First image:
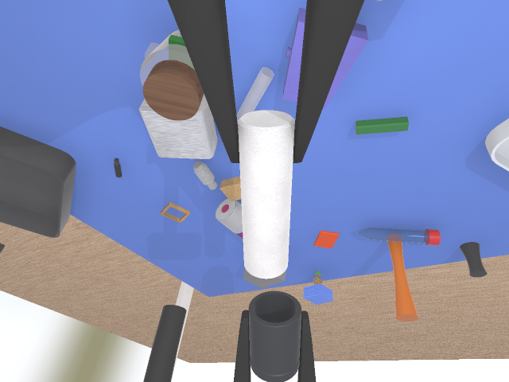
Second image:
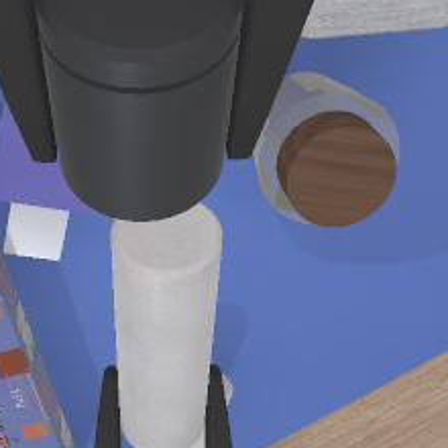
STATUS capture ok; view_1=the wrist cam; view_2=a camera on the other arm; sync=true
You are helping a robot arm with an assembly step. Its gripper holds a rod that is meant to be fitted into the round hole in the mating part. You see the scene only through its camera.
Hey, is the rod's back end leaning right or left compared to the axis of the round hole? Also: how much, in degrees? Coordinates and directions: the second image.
0°

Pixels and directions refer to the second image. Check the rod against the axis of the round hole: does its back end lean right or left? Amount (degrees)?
0°
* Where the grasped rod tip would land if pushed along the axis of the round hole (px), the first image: x=266, y=306

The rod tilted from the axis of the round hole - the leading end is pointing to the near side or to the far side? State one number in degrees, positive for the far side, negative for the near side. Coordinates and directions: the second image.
10

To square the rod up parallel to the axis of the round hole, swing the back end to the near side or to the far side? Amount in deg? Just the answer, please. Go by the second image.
10° to the far side
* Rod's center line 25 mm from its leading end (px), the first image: x=266, y=228
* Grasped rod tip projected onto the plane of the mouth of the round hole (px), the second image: x=169, y=150
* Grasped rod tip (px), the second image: x=166, y=230
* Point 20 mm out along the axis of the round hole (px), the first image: x=275, y=278
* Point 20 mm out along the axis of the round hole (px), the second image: x=142, y=209
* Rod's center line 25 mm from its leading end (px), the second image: x=165, y=299
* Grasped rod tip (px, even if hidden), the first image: x=265, y=264
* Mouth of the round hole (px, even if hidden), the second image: x=141, y=152
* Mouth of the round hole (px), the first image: x=275, y=307
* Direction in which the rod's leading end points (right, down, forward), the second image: [-0.02, -0.67, -0.75]

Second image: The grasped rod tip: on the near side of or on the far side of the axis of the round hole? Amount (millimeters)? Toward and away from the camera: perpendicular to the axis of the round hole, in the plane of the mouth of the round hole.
0.6 mm to the far side

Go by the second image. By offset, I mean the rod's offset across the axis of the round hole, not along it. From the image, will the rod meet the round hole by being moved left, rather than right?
Yes

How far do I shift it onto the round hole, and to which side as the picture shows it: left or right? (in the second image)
5.2 mm to the left
